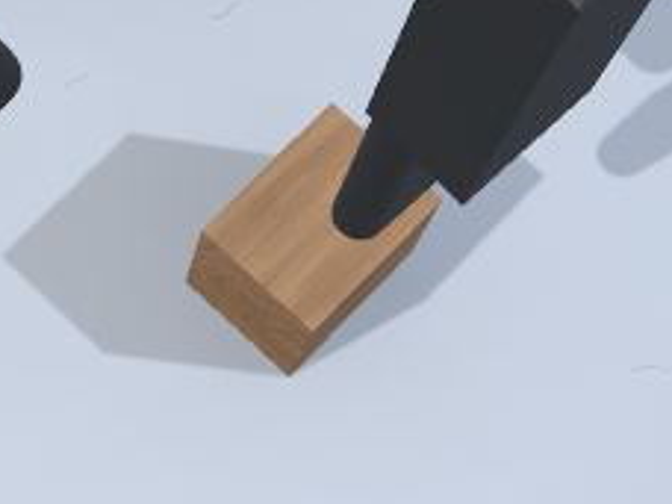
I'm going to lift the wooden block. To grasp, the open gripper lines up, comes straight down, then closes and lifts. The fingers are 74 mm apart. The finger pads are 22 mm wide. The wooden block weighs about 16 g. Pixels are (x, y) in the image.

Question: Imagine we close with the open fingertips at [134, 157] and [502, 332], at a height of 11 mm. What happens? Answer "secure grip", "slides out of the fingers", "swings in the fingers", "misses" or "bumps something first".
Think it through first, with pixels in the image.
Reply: Way in: clear.
The fingers overlap it by 18 mm from their tips.
Width at the pads: 31 mm
Once gripped, the pads press on it head-on.
Weight: about 16 g
Center of mass: [310, 241], 2 mm horizontally from the middle of where it's gripped
The pads can hold that.
Answer: secure grip
